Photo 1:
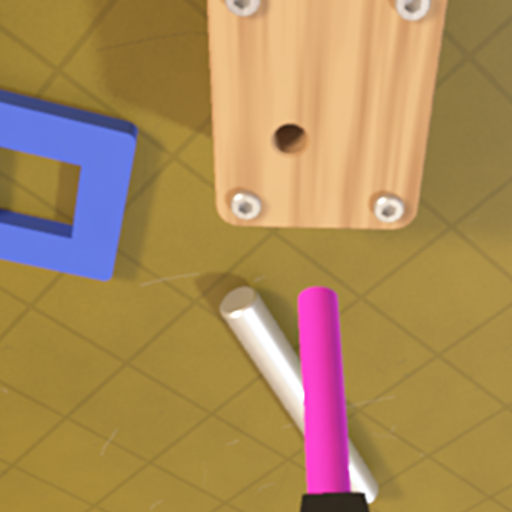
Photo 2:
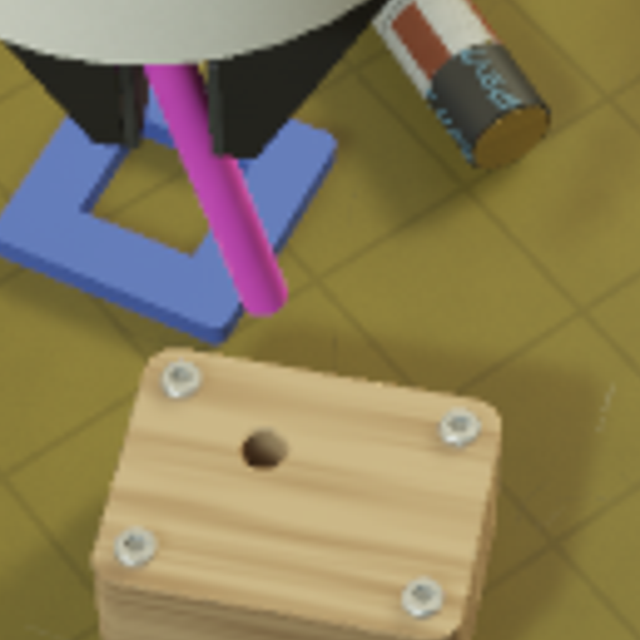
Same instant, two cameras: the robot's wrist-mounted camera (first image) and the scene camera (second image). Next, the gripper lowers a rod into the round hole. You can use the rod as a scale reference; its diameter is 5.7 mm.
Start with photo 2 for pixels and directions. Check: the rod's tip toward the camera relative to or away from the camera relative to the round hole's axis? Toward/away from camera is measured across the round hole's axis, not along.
Toward
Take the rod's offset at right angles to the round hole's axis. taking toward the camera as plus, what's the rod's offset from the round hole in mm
+4 mm
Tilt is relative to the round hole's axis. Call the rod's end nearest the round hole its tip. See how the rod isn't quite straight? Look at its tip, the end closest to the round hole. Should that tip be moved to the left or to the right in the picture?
Left
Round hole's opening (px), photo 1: (290, 140)
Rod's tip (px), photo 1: (317, 298)
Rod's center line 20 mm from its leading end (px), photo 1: (325, 417)
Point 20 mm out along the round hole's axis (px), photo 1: (289, 210)
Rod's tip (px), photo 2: (264, 296)
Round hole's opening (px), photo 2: (263, 448)
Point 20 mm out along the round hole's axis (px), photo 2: (260, 367)
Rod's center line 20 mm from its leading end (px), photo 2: (227, 204)
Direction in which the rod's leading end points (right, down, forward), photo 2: [0.18, 0.57, 0.80]
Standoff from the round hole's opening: 43 mm
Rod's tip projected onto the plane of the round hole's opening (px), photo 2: (270, 477)
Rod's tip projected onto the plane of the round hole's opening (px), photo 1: (314, 131)
